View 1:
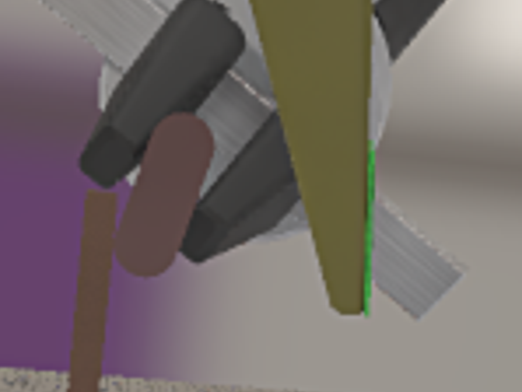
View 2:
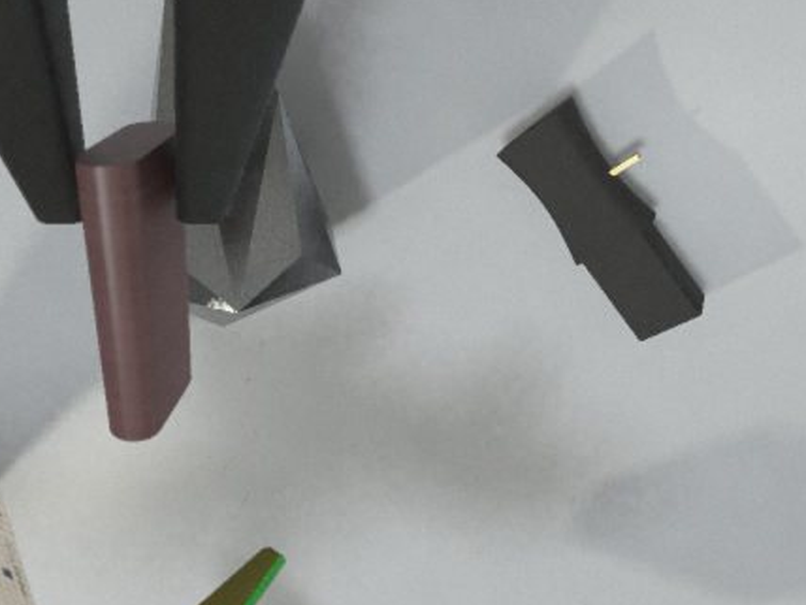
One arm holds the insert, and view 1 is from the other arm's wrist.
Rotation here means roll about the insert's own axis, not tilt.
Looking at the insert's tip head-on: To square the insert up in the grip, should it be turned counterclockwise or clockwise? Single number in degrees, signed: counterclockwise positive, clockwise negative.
-19
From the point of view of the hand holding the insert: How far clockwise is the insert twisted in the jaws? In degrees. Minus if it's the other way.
19
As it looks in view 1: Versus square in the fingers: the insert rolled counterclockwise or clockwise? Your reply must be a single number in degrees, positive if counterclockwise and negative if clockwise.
19
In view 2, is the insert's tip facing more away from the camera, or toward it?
away
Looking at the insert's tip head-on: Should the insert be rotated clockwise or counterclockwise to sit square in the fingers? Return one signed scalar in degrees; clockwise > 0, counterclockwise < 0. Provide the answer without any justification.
19
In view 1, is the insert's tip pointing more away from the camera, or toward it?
toward
